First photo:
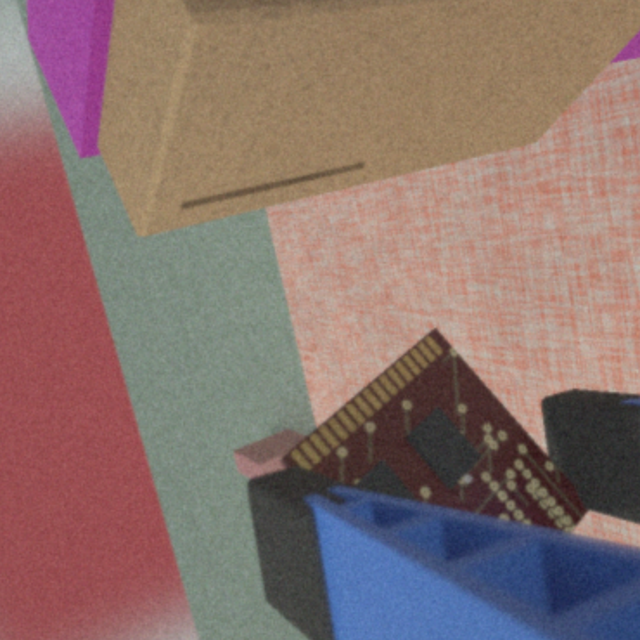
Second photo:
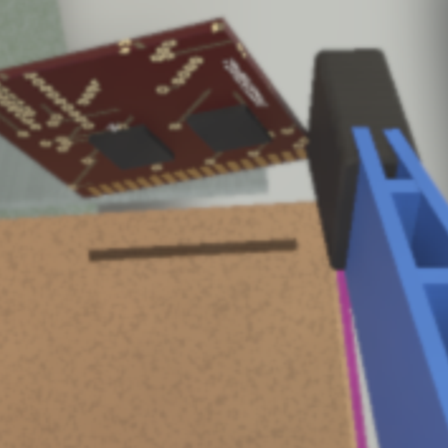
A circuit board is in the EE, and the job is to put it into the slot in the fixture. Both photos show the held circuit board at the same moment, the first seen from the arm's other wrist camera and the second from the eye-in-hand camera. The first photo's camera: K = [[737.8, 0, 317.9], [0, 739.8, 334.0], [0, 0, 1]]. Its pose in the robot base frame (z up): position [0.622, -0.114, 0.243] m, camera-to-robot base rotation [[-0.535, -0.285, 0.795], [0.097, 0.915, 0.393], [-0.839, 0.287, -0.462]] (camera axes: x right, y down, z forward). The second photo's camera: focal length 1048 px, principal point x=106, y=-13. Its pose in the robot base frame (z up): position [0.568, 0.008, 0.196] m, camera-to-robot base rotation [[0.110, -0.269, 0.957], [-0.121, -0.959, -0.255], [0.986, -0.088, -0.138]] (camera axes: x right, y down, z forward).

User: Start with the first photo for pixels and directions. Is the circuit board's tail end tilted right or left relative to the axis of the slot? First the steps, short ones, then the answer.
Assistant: Leading end at x=362, y=388
20 mm back along its center line: x=446, y=486
If it were straight, that would be at x=421, y=505
The difference has a component of 30.5 px right
At about 6.49 px/mm, that's 30.5 / 6.49 = 4.7 mm
Its tail end leans asin(4.7 / 20) = 14° that way, so its leading end points left
So: right

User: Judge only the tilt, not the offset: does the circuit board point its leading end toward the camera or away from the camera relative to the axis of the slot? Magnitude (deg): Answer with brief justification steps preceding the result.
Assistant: If it were straight, the circuit board would be seen about 81° from end-on
It's seen about 90° from end-on
Its tail end leans 90 - 81 = 9° away from the camera, so its leading end points toward the camera
So: toward, 9°

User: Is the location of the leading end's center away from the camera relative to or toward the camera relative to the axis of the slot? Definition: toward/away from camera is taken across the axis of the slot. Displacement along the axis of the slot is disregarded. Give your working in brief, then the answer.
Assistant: The first photo: leading end at x=362, y=388, slot at x=279, y=184
The second photo: leading end at x=197, y=174, slot at x=191, y=250
Let g be the gap along the axis, d the offset away from the first photo's camera, and s the offset to the right in the first photo
s ≈ -3.0 mm
In the first photo it looks 34.2 mm out along the axis: 0.9 g + 0.43 d + 0.01 s = 34.2
In the second photo it looks 10.0 mm out along the axis: 0.32 g + 0.91 d - 0.27 s = 10.0
Solving: g = 39.9 mm, d = -3.9 mm
So: toward
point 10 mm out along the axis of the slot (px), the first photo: x=303, y=231
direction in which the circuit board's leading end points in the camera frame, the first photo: [-0.65, -0.76, 0.10]
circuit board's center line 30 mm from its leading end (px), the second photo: x=109, y=89
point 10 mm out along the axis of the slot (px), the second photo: x=185, y=231
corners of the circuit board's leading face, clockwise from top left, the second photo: x=85, y=189, x=319, y=147, x=320, y=157, x=84, y=199
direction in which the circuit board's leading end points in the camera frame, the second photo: [0.43, 0.49, 0.76]
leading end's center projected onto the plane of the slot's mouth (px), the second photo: x=217, y=259
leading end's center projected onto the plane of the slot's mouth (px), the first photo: x=259, y=182

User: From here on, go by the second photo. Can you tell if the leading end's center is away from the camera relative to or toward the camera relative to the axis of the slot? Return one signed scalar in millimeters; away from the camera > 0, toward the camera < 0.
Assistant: -2.8

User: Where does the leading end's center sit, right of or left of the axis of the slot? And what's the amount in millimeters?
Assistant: right, 4.1 mm

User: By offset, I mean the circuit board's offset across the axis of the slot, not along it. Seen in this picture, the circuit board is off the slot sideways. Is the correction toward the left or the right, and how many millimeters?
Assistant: Toward the left, 4.1 mm
